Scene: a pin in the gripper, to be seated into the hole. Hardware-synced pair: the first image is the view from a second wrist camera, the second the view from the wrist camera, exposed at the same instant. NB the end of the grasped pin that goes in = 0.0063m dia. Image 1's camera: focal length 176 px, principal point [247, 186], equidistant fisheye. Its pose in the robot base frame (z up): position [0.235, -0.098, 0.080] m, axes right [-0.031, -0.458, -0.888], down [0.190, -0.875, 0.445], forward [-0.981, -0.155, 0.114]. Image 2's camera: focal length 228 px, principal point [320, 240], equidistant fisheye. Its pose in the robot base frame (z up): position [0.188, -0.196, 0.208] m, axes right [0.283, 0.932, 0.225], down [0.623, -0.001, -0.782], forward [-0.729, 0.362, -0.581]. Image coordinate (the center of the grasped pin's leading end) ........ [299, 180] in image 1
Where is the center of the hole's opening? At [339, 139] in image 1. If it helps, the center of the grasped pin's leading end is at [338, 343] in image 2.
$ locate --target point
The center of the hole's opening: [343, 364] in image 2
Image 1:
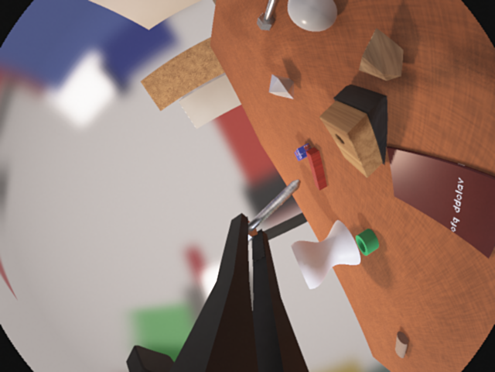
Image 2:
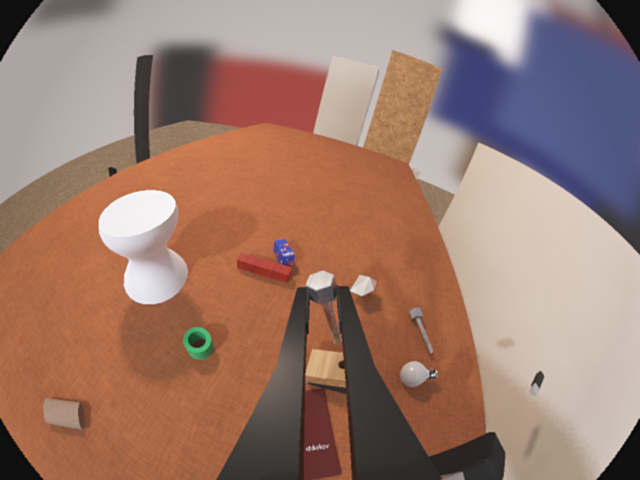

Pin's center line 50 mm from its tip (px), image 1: [250, 226]
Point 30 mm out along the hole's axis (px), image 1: [305, 170]
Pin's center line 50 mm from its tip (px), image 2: [324, 296]
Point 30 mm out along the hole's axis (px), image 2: [341, 347]
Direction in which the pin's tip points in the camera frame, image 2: [0.21, 0.85, 0.48]
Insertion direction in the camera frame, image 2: [0.12, 0.84, 0.53]
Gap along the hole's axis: 37 mm
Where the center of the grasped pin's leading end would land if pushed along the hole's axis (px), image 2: [341, 365]
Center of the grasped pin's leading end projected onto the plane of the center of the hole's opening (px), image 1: [341, 141]
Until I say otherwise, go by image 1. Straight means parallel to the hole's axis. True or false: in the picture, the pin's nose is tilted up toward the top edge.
True
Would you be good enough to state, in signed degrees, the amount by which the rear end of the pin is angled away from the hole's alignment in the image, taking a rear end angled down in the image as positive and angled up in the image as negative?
+3°
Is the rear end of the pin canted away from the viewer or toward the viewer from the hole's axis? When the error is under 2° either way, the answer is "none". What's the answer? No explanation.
Away
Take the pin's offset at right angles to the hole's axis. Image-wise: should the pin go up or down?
Up
